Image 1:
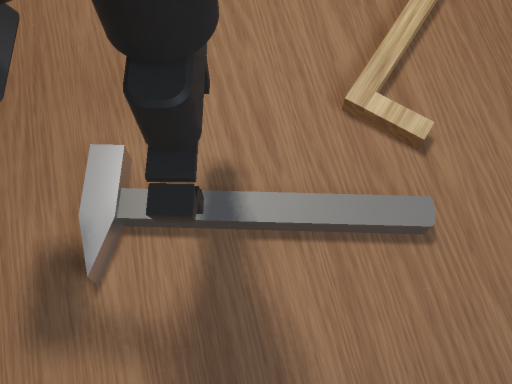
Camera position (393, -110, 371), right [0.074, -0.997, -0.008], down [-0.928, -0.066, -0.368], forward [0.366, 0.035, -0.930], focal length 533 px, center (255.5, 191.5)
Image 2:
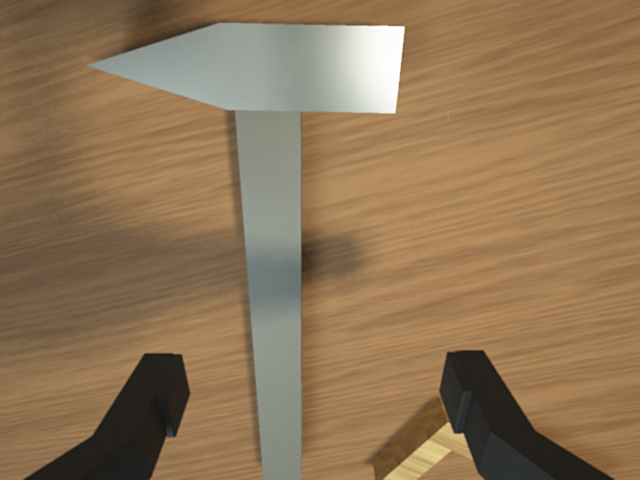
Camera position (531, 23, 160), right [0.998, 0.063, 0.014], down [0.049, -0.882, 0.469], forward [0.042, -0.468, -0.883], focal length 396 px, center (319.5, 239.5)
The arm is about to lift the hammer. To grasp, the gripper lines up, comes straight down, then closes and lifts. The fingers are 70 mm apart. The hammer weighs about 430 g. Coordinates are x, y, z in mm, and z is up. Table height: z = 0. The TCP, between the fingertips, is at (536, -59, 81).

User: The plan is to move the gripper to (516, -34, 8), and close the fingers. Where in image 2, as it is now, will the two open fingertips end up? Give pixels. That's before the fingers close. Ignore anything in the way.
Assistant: (182, 188) and (356, 188)

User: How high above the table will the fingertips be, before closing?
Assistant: 8 mm

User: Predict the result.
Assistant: It's held firmly, and lifts cleanly.

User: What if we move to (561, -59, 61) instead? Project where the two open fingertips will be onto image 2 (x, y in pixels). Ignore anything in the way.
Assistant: (284, 328) and (501, 326)

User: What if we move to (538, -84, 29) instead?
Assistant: (233, 321) and (400, 320)

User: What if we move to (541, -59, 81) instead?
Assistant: (208, 374) and (462, 371)

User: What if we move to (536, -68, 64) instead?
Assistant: (203, 353) and (422, 351)

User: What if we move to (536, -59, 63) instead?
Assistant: (202, 331) and (426, 329)

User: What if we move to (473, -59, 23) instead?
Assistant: (67, 255) and (244, 254)

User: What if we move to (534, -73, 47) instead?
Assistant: (212, 330) and (403, 328)
